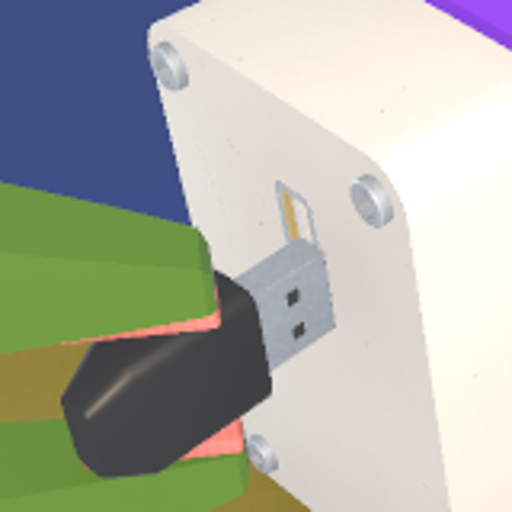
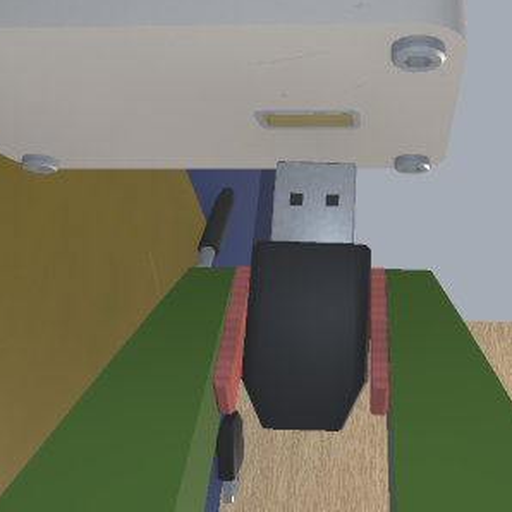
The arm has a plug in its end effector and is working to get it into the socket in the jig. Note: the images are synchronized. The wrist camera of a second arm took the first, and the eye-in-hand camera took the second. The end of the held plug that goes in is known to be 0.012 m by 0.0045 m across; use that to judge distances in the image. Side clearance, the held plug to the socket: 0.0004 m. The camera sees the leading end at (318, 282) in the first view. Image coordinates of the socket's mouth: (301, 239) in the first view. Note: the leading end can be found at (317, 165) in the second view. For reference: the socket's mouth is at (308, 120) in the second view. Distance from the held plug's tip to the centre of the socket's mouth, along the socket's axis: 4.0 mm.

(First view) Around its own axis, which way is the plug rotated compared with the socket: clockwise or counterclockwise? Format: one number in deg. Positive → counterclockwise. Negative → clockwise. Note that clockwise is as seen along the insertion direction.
-4
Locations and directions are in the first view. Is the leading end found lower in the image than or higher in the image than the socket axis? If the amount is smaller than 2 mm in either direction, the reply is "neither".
lower
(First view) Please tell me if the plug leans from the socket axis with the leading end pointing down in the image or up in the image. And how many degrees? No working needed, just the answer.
up, 3 deg
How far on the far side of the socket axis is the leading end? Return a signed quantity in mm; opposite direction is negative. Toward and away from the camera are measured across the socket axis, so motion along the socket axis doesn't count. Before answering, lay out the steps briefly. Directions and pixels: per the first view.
The first view: leading end at (318, 282), socket at (301, 239)
The second view: leading end at (317, 165), socket at (308, 120)
Let g be the gap along the axis, d the offset away from the first view's camera, and s the offset downward in the first view
s ≈ 5.4 mm
In the first view it looks 0.7 mm out along the axis: 0.91 g + 0.42 d = 0.7
In the second view it looks 1.8 mm across the axis (right is positive): -0.76 d - 0.65 s = 1.8
Solving: g = 4.0 mm, d = -7.0 mm
Answer: -7.0
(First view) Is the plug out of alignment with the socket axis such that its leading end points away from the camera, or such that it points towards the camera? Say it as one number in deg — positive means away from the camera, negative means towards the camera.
3
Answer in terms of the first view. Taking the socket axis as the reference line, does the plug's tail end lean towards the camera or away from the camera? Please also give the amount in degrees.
towards, 3 deg
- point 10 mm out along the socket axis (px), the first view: (236, 275)
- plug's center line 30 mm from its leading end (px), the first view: (123, 411)
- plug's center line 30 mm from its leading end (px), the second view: (305, 379)
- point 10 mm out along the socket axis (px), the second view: (304, 188)
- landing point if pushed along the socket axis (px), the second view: (318, 140)
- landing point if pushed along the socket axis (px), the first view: (344, 267)
